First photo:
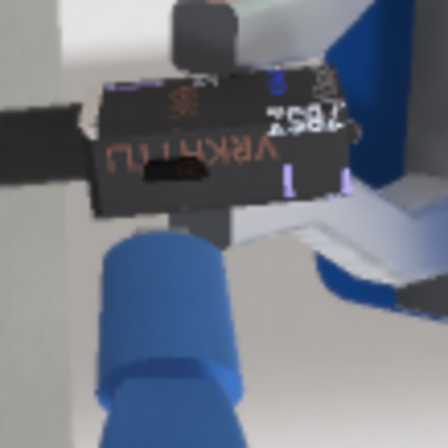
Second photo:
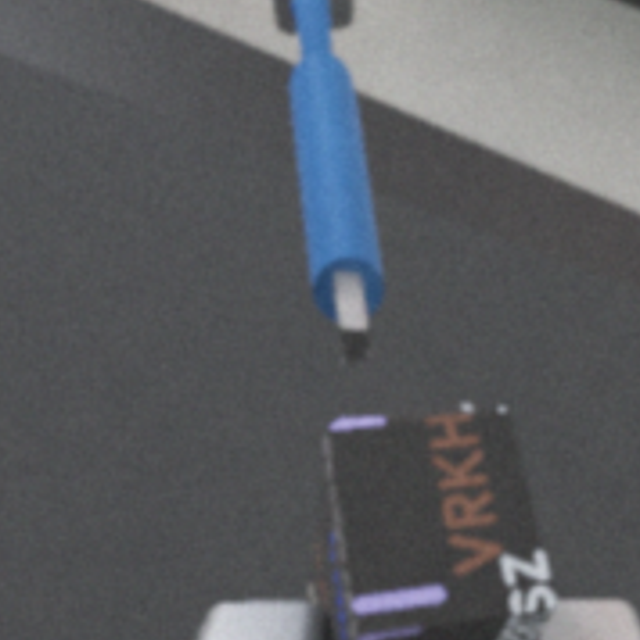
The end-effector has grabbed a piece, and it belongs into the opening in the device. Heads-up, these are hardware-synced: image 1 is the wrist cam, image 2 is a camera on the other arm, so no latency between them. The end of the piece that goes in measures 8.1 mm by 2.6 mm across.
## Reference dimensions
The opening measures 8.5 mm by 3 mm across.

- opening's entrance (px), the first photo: (173, 169)
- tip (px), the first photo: (162, 238)
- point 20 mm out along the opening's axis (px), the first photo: (170, 241)
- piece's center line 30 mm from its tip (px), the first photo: (169, 379)
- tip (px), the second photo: (355, 345)
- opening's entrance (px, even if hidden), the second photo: (389, 520)
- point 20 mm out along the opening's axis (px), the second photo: (356, 328)
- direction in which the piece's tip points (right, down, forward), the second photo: [0.16, 0.87, -0.47]
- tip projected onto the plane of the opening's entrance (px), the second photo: (386, 525)
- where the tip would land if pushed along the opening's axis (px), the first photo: (166, 171)

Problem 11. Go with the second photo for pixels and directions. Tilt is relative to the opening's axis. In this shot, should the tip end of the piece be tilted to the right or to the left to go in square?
It should be tilted to the right.

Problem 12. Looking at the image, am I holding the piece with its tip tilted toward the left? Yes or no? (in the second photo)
Yes

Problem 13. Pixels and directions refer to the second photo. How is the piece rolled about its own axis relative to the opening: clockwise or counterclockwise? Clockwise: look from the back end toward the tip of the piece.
clockwise

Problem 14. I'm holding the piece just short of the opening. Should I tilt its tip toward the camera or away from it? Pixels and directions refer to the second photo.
Toward the camera.

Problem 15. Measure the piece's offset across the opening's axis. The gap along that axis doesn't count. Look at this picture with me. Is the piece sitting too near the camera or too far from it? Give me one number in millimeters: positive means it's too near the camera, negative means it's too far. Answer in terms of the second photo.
-0.9 mm

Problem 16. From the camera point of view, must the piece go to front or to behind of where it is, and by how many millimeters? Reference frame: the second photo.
To front, 0.9 mm
